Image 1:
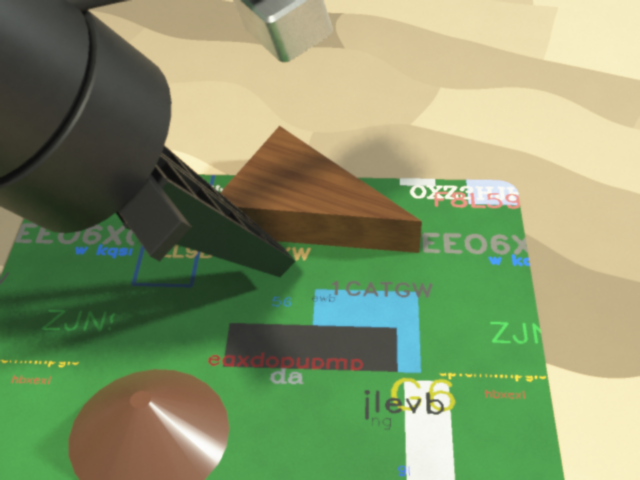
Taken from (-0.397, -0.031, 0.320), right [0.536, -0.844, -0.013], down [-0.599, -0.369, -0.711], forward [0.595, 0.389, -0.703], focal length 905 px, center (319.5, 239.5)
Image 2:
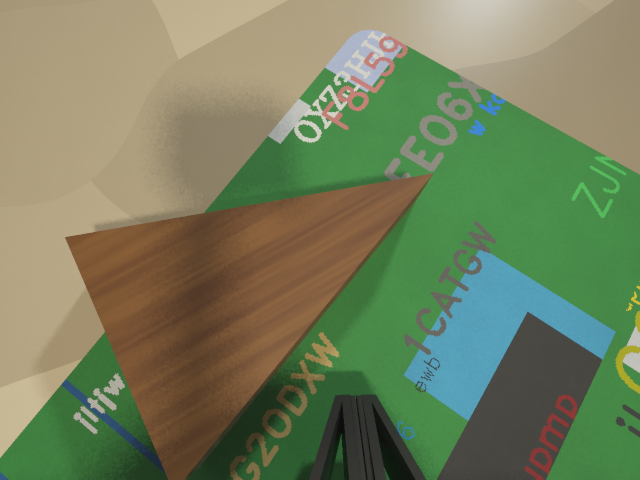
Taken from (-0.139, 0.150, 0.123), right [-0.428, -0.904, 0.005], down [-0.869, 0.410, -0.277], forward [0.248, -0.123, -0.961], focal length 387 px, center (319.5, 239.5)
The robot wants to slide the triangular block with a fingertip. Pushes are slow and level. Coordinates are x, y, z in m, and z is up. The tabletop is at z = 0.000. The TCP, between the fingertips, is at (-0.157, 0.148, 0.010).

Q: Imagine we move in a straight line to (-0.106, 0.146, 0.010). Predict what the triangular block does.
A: It slides, and turns counterclockwise by about 30° (seen from above).
